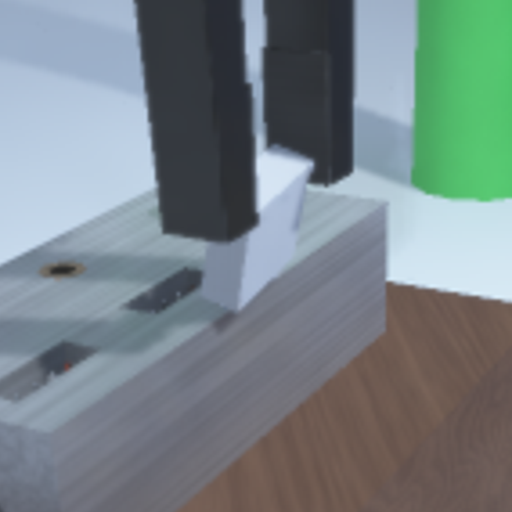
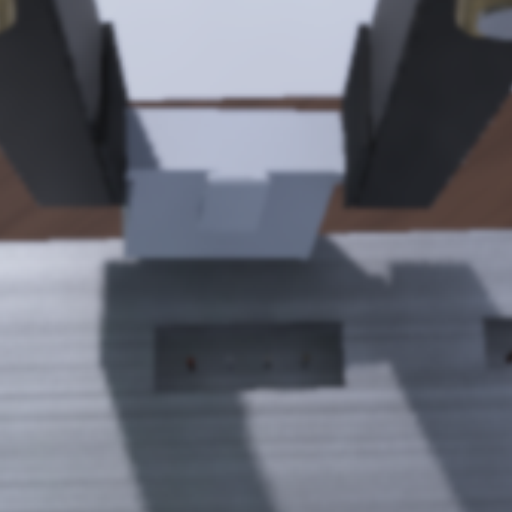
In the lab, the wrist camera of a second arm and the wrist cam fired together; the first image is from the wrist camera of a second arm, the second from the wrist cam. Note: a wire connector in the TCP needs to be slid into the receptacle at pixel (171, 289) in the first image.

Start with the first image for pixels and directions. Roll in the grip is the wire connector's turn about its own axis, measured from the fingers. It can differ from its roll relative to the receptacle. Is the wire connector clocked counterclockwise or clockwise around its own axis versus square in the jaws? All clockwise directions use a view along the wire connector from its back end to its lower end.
counterclockwise

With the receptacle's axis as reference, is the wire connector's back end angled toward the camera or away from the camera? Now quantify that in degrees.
toward, 15°

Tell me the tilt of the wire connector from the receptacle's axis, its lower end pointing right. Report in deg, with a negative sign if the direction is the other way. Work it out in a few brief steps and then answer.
Lower end at [248, 277]
10 mm back along its center line: [256, 223]
If it were straight, that would be at [245, 215]
The difference has a component of 10.0 px right
At about 6.3 px/mm, that's 10.0 / 6.3 = 1.6 mm
Its back end leans asin(1.6 / 10) = 9° that way, so its lower end points left
Answer: -9

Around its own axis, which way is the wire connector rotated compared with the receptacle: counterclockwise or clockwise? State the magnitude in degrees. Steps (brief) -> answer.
Across its lower end, its midline runs from [230, 269] to [266, 285]
Matched to the receptacle, that would run from [230, 269] to [265, 285]
So it's rolled about 1° counterclockwise
Answer: counterclockwise, 1°

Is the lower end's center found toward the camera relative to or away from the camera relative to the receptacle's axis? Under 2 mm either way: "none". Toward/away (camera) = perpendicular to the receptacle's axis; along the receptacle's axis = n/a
toward
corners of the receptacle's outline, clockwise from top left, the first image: [118, 307], [184, 267], [221, 273], [156, 314]
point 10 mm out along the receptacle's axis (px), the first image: [166, 230]
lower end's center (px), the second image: [214, 232]
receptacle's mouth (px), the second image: [248, 356]
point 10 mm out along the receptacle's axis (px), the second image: [250, 339]
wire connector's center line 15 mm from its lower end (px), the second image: [232, 154]
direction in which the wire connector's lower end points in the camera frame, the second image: [-0.12, 0.53, 0.84]
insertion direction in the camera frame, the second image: [0.01, 0.28, 0.96]
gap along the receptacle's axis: 3.1 mm
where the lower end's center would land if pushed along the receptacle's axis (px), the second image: [215, 239]
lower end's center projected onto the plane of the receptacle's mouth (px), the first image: [249, 295]
